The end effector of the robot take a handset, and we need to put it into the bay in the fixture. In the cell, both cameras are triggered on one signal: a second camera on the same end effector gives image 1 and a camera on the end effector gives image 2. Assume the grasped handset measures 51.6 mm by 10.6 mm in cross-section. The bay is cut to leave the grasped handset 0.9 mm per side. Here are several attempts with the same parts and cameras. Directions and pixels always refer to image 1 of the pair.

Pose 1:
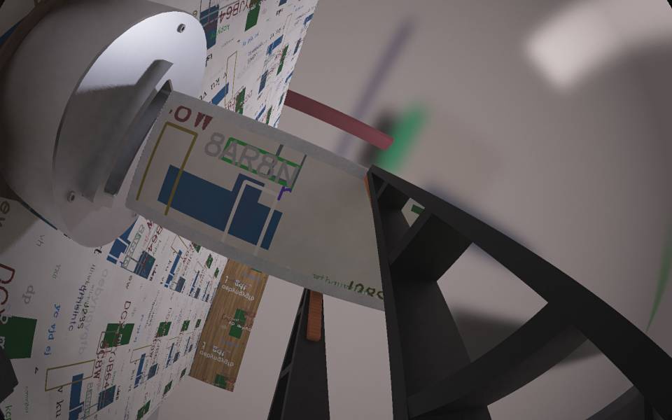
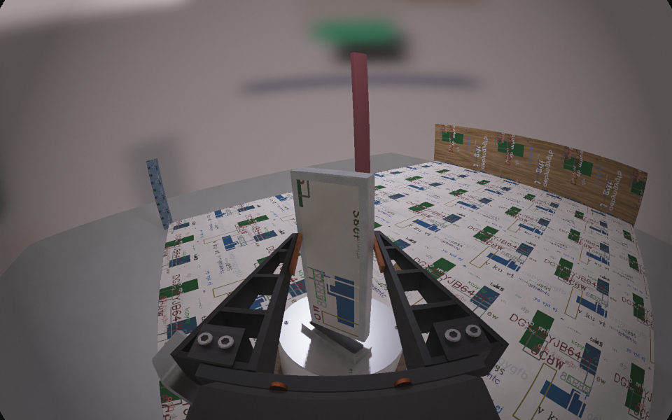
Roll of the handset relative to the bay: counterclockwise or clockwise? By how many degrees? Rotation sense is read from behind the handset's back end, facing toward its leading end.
12 deg counterclockwise
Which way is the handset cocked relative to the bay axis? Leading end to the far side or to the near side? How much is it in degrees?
9 deg to the far side
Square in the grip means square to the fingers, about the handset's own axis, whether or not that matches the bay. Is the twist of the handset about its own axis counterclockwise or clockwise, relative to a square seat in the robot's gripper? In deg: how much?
31 deg clockwise
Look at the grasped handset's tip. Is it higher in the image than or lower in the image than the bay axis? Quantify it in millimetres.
2.7 mm lower
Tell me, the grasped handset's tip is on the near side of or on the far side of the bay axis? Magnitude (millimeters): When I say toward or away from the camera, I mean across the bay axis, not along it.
1.7 mm to the far side
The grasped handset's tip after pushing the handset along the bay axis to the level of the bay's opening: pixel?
[137, 142]
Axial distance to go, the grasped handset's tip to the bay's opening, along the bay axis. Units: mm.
7.3 mm

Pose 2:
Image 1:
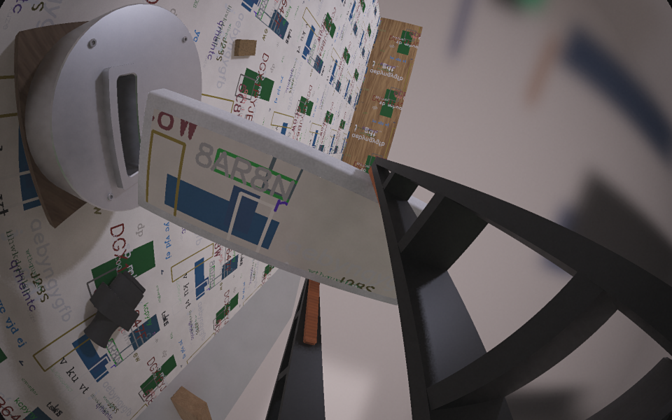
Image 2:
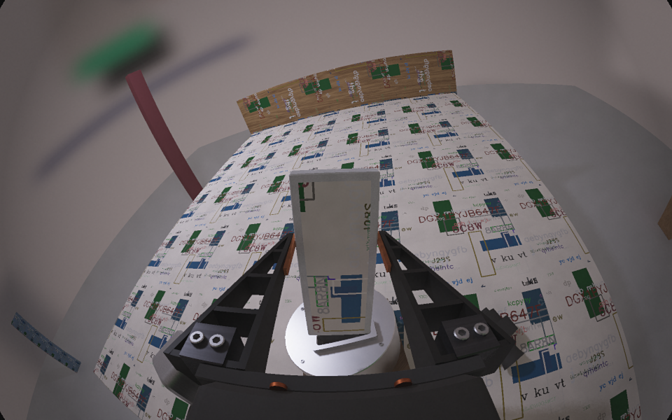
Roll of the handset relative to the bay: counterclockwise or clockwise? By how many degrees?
3 deg clockwise
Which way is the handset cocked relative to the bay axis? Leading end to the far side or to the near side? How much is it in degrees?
13 deg to the near side
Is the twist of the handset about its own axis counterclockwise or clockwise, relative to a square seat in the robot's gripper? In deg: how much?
0 deg
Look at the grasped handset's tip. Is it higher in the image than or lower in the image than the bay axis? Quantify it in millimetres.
9.7 mm lower
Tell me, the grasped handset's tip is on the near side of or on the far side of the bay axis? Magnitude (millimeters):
12.7 mm to the near side
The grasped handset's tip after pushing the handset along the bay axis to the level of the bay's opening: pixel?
[108, 143]
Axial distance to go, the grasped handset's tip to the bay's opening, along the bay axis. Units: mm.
31.5 mm

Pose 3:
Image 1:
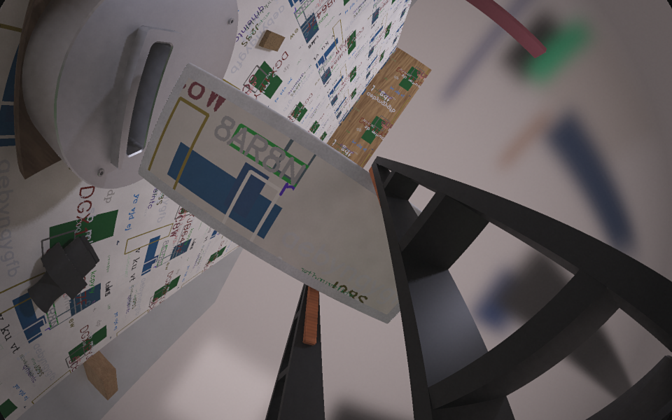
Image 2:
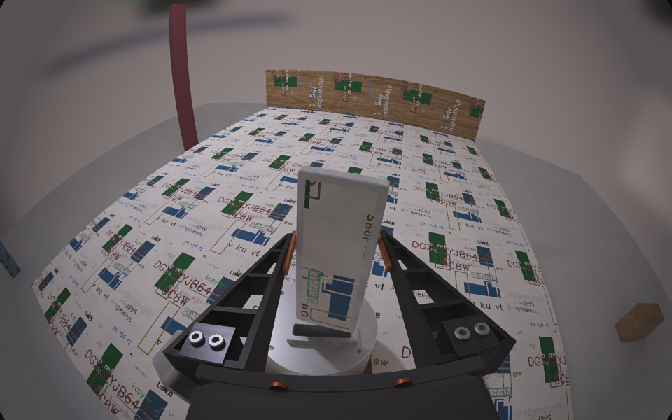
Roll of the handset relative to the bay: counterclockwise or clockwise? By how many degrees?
14 deg clockwise
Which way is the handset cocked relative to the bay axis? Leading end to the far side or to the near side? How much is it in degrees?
1 deg to the near side
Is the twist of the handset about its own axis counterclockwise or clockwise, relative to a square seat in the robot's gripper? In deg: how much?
15 deg clockwise
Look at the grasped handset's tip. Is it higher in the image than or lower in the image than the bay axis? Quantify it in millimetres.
2.3 mm lower
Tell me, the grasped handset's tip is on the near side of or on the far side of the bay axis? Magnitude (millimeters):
1.2 mm to the far side
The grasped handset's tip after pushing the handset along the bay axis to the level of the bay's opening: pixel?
[144, 107]
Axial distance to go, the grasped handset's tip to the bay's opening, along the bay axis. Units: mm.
14.6 mm

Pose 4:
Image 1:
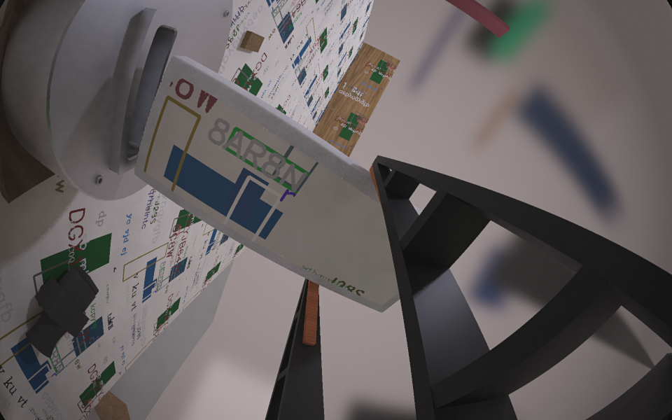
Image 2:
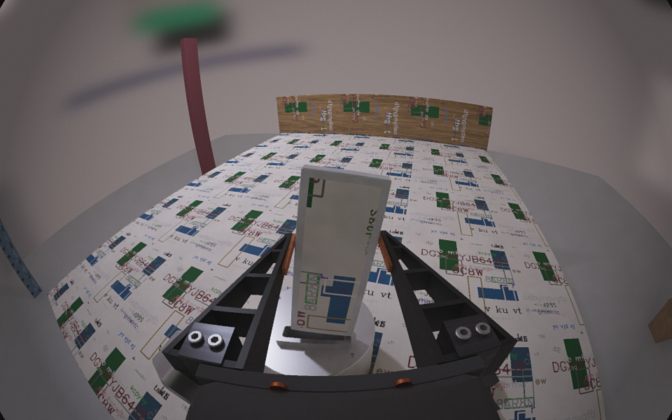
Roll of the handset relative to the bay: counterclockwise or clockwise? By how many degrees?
2 deg counterclockwise
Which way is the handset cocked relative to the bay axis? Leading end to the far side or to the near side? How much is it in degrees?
3 deg to the near side
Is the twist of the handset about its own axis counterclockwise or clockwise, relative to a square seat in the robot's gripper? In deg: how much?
2 deg clockwise
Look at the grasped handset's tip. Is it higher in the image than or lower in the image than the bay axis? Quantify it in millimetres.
7.2 mm lower
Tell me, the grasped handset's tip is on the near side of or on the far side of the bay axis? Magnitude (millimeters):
1.8 mm to the far side
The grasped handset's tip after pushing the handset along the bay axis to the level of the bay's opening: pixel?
[142, 112]
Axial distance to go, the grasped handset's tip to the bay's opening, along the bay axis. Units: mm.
6.9 mm

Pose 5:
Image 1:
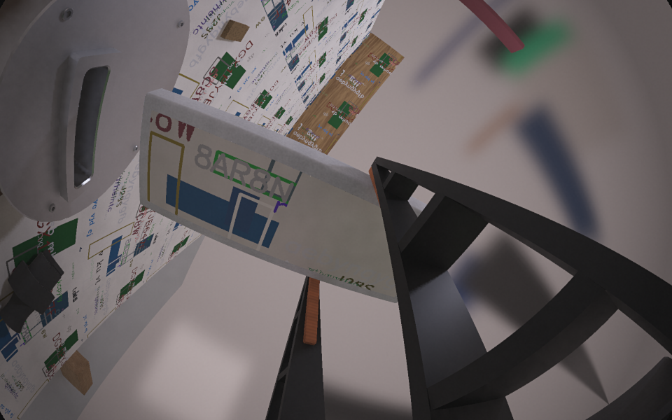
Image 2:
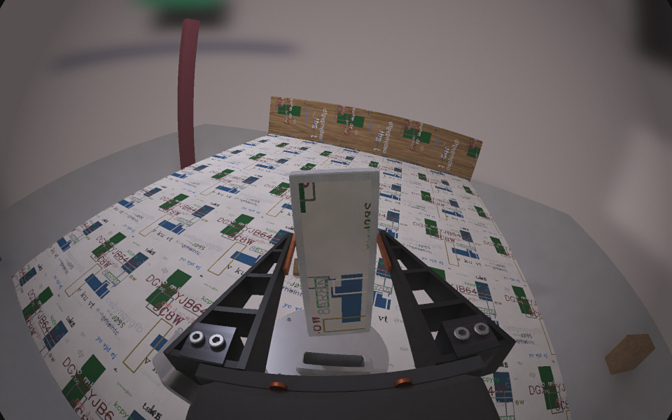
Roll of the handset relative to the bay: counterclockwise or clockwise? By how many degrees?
3 deg counterclockwise
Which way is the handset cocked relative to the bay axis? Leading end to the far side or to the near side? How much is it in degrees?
7 deg to the far side
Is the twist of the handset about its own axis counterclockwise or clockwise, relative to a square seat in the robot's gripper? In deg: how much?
4 deg counterclockwise
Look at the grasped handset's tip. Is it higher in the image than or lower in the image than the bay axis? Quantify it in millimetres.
8.0 mm higher
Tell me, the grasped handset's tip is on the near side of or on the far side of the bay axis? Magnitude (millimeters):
10.4 mm to the far side
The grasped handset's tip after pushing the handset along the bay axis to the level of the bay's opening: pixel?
[107, 123]
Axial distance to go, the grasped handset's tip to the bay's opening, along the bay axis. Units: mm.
26.3 mm

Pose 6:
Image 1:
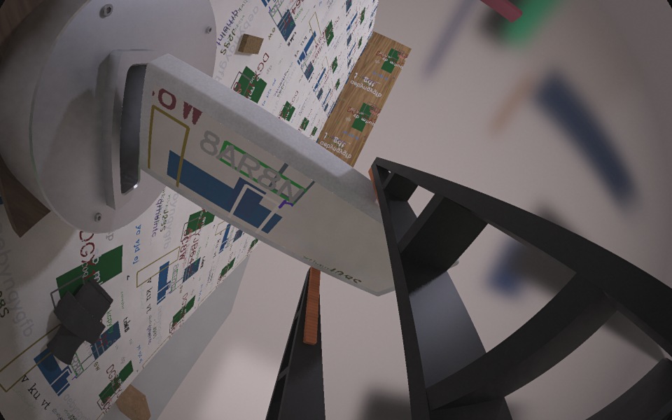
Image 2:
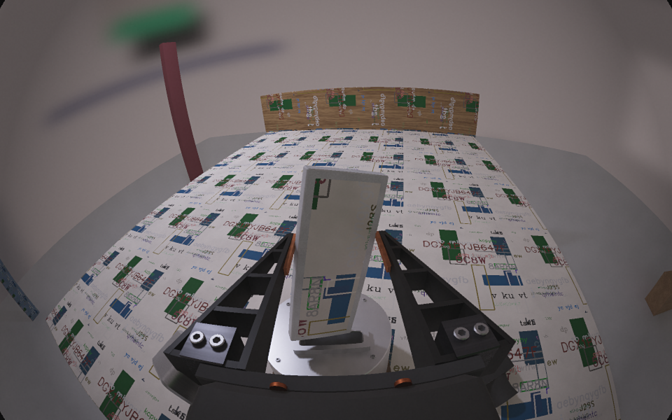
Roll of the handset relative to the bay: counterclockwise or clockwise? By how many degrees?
19 deg counterclockwise
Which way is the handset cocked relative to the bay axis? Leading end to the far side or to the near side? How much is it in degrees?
10 deg to the near side
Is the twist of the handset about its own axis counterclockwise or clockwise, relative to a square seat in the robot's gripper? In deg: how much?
19 deg counterclockwise
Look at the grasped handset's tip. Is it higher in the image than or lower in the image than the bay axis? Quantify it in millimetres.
7.4 mm higher
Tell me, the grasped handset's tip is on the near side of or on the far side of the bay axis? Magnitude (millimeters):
3.9 mm to the near side
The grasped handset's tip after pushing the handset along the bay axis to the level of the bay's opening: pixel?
[133, 112]
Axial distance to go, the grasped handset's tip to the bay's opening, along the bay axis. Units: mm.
8.7 mm
